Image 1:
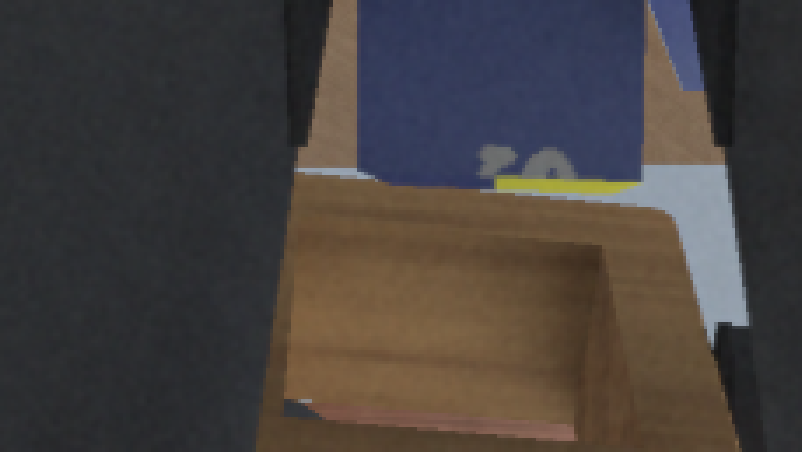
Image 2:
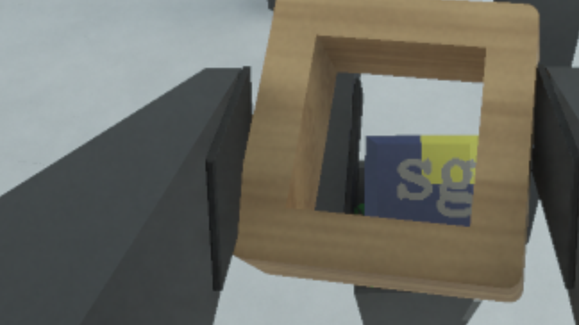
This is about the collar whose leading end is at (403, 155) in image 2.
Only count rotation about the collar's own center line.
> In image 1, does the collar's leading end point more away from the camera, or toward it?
Toward
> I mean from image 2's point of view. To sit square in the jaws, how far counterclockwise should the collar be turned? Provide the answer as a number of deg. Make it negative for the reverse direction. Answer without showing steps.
8
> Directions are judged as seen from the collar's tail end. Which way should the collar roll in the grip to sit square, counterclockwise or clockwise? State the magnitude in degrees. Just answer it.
Counterclockwise, 8°
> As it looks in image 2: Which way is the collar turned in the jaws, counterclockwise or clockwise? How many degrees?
Clockwise, 8°
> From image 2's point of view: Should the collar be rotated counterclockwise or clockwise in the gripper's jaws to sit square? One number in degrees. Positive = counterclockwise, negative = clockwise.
8
